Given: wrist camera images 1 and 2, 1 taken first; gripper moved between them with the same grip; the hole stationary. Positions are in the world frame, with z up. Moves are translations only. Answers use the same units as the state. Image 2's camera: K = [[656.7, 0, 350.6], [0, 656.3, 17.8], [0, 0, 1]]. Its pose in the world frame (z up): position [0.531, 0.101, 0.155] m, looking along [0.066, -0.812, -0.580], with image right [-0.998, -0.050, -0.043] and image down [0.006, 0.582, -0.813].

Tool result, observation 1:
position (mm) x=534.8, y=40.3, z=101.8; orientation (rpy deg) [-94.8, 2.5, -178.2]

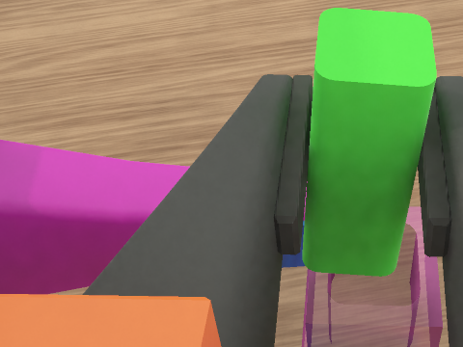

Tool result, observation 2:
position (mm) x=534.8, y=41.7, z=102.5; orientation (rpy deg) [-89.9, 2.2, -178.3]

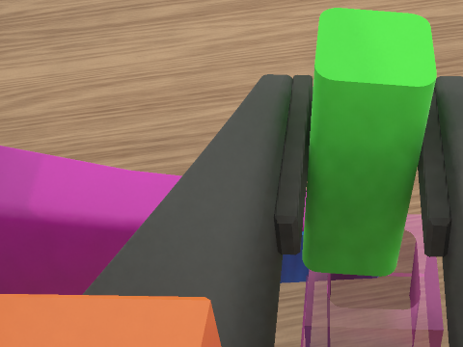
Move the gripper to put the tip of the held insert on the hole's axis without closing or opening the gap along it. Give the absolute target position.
x=531.6, y=40.8, z=102.3
